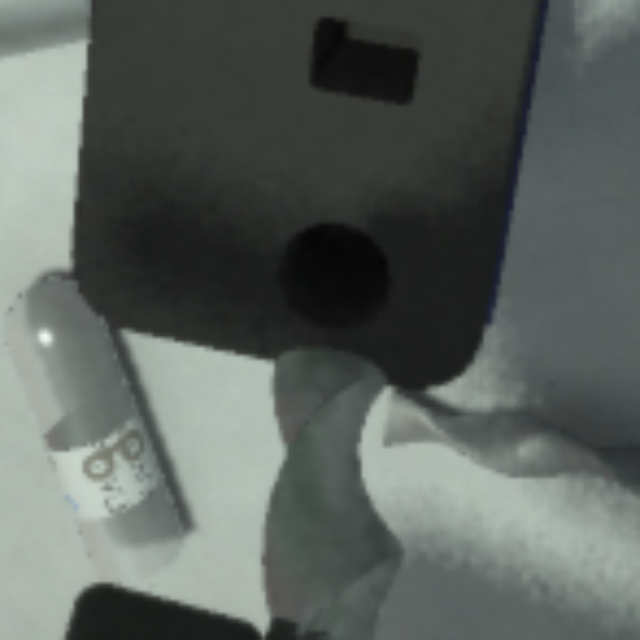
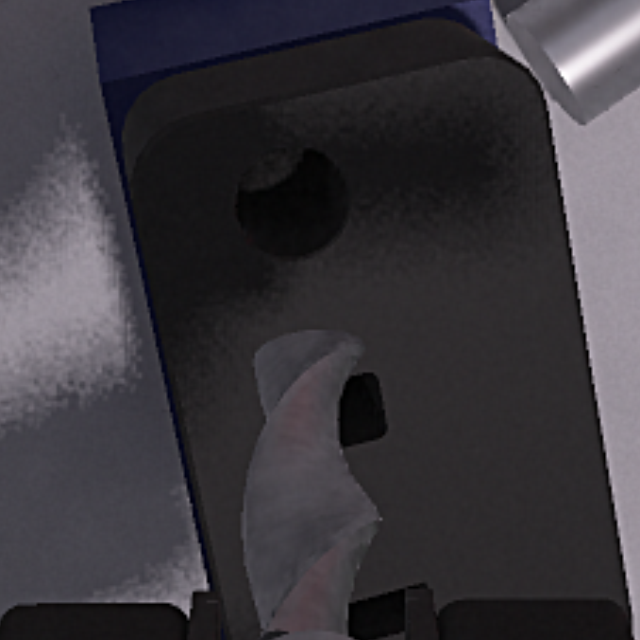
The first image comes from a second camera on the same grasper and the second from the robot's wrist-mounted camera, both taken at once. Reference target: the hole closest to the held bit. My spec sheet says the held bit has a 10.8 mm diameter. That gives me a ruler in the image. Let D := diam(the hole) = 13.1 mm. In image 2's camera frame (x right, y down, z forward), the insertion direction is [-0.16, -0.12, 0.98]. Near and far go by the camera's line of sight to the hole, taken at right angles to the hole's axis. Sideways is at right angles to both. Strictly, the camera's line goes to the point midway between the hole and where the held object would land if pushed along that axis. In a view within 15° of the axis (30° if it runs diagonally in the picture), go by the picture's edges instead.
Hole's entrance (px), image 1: (334, 277)
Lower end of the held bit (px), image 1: (329, 373)
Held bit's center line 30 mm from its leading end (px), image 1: (333, 563)
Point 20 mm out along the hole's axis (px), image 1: (300, 363)
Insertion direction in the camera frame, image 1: [0.19, -0.25, 0.95]
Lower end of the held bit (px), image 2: (309, 353)
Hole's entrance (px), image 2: (292, 203)
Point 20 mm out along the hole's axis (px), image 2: (324, 261)
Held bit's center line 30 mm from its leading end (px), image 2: (311, 550)
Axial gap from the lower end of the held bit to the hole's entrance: 29 mm
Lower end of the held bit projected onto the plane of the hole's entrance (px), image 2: (266, 253)
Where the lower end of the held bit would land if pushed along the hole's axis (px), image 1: (375, 244)

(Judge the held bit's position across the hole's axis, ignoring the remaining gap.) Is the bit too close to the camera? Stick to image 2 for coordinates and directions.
No.

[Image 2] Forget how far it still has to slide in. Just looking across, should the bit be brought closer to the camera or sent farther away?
closer

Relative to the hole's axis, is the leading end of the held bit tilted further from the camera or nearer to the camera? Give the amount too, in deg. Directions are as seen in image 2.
Nearer, 1°

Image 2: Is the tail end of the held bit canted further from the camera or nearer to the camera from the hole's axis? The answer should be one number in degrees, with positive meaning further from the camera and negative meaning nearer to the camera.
1

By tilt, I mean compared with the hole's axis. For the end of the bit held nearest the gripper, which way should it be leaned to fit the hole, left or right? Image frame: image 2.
right
